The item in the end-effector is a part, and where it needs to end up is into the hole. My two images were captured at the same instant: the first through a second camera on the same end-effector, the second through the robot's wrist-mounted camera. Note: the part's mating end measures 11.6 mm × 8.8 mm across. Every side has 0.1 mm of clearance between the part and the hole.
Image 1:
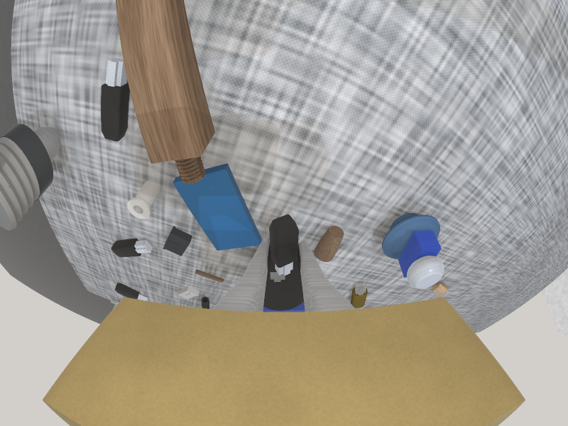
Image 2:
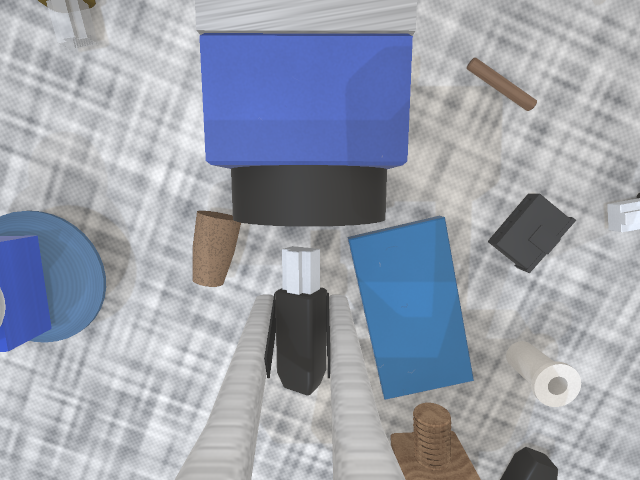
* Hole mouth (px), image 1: (277, 275)
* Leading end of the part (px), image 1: (283, 269)
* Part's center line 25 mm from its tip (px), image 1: (283, 249)
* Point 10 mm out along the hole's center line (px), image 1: (277, 269)
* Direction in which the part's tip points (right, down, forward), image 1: [0.00, 0.73, 0.69]
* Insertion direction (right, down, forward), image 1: [0.00, 0.72, 0.69]
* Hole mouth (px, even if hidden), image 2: (315, 218)
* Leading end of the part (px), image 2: (300, 248)
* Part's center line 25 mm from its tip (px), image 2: (301, 316)
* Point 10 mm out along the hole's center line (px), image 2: (315, 246)
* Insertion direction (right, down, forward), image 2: [0.00, -0.99, -0.16]
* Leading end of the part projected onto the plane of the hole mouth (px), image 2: (300, 218)
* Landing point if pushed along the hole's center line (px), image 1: (283, 276)

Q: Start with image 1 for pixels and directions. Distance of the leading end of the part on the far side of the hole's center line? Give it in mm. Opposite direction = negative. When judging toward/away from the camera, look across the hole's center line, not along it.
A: -0.6

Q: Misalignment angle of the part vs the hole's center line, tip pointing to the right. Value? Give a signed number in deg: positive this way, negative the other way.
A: +0.1

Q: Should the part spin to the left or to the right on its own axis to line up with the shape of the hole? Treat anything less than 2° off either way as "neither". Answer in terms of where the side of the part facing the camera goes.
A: Left

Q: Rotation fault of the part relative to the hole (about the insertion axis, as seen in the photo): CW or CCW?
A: CCW

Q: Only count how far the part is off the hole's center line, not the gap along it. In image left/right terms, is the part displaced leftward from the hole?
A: No

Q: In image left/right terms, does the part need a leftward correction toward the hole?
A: Yes

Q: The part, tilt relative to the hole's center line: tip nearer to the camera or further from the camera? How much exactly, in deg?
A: 0.1° nearer

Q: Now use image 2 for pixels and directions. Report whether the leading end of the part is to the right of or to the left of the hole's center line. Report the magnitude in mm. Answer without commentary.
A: 5.2 mm left
